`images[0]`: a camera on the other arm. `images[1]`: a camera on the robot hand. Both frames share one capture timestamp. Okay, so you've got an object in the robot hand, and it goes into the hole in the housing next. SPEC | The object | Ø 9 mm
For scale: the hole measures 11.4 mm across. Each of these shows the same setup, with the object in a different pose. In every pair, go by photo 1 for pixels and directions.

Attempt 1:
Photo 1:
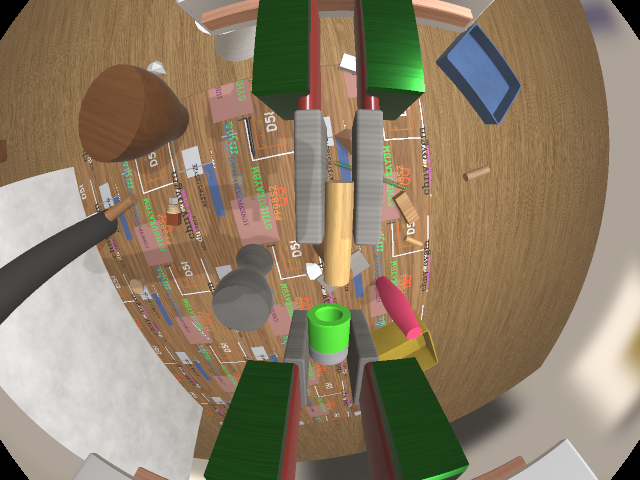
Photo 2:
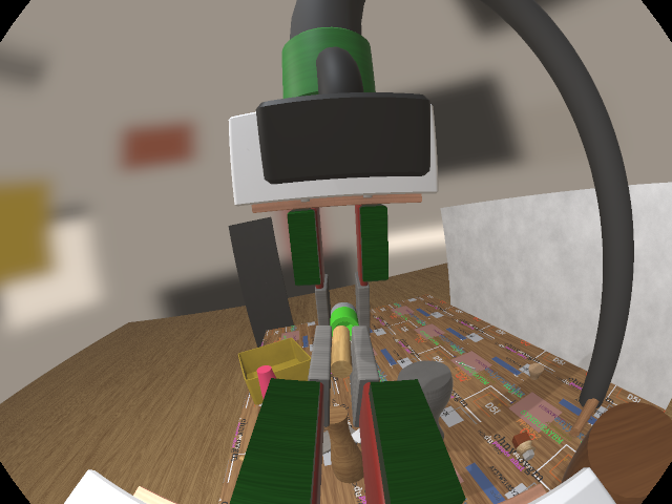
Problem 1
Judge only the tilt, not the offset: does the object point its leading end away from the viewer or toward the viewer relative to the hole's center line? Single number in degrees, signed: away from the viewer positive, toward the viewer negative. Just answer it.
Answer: 5
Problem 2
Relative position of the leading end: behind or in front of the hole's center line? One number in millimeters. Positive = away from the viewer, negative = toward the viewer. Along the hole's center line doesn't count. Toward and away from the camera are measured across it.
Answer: -10.8

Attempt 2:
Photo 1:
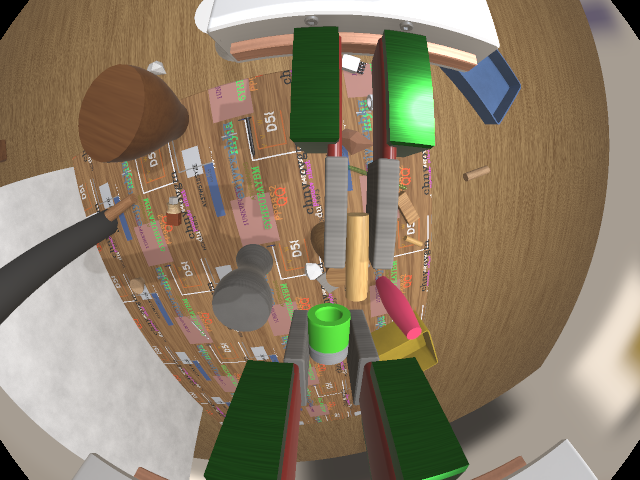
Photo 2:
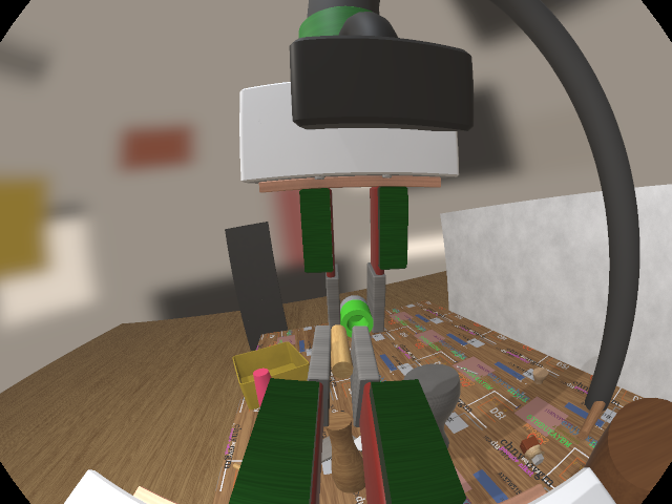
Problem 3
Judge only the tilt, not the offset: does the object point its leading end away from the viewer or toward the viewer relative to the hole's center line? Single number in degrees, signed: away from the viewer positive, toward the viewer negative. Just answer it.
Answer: 2

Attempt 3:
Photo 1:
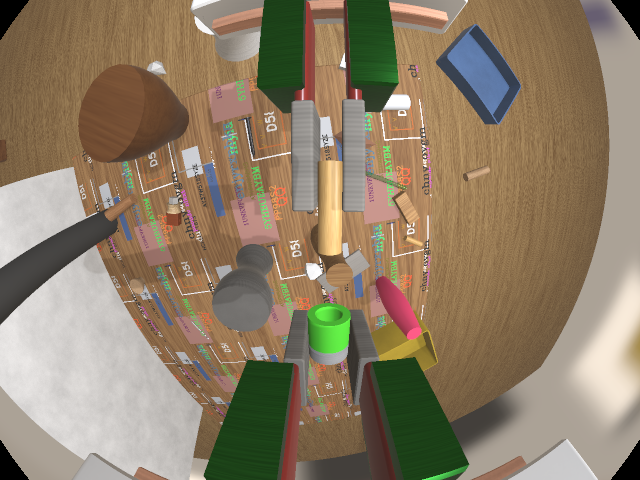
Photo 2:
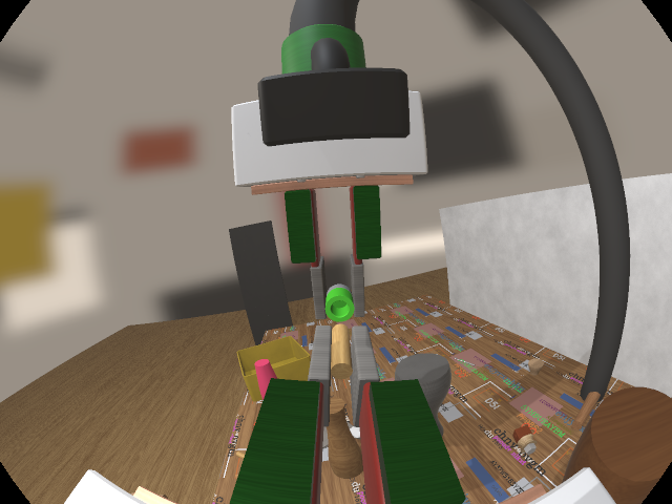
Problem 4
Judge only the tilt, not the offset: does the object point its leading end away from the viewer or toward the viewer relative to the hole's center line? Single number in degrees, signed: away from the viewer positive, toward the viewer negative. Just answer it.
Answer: 0
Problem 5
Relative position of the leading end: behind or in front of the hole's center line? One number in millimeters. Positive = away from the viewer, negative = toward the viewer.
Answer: 0.0
